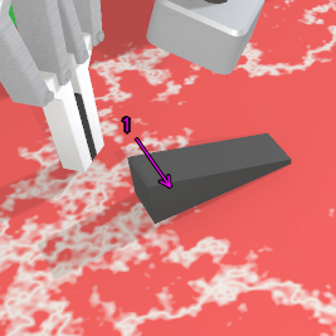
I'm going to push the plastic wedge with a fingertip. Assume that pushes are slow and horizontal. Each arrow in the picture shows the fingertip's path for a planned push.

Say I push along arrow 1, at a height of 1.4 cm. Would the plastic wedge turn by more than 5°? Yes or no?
Yes
